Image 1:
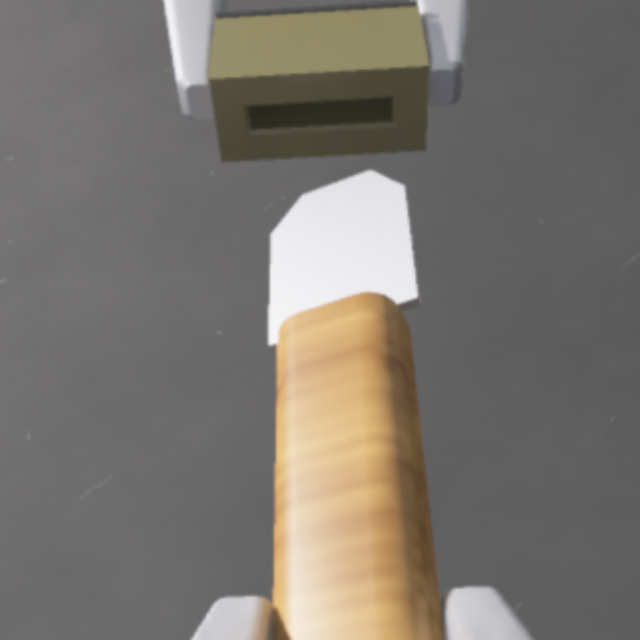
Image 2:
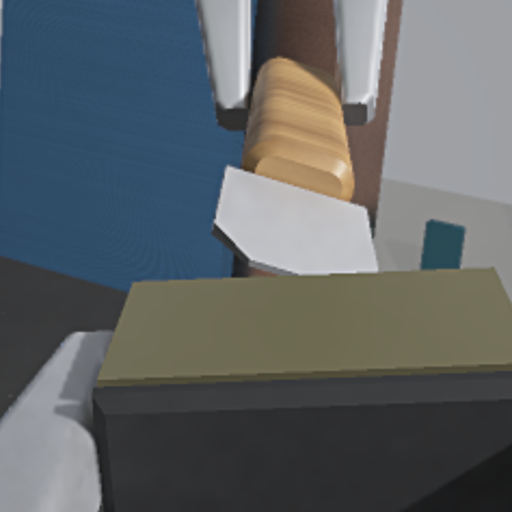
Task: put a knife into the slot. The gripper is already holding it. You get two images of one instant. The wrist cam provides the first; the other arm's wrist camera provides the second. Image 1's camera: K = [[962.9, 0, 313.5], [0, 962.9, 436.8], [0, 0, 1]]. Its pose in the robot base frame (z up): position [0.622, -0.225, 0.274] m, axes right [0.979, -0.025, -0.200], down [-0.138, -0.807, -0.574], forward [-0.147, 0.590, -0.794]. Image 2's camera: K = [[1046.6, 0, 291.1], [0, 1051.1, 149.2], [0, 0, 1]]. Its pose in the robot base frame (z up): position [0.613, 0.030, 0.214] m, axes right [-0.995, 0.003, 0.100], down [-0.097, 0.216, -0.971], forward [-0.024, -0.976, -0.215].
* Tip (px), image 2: (295, 276)
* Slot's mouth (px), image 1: (320, 116)
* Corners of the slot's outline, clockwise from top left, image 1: (247, 108), (393, 99), (393, 123), (250, 132)
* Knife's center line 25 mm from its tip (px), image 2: (295, 210)
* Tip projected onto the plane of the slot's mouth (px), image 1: (333, 116)
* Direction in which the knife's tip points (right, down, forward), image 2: [0.00, 0.28, -0.96]
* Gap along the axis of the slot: 20 mm
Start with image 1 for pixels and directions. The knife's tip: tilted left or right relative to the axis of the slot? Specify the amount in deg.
0°
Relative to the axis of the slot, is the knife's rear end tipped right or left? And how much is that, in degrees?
0°
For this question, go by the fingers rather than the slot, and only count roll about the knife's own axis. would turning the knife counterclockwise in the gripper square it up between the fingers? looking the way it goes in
no
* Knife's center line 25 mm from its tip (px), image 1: (341, 285)
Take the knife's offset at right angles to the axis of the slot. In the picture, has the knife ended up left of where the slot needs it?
No
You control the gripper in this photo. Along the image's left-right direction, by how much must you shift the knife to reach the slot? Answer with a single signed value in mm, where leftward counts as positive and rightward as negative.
+2 mm
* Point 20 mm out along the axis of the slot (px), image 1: (323, 182)
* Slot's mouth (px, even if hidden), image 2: (316, 347)
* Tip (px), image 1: (337, 184)
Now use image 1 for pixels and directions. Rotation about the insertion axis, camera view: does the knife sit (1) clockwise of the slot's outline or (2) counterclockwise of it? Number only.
2
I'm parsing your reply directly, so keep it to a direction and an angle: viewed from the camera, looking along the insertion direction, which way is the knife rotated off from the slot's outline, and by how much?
counterclockwise 20°
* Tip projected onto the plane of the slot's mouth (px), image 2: (295, 350)
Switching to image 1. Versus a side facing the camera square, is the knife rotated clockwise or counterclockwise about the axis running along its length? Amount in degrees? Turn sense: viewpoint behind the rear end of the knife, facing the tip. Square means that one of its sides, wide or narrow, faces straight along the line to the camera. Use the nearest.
20° counterclockwise
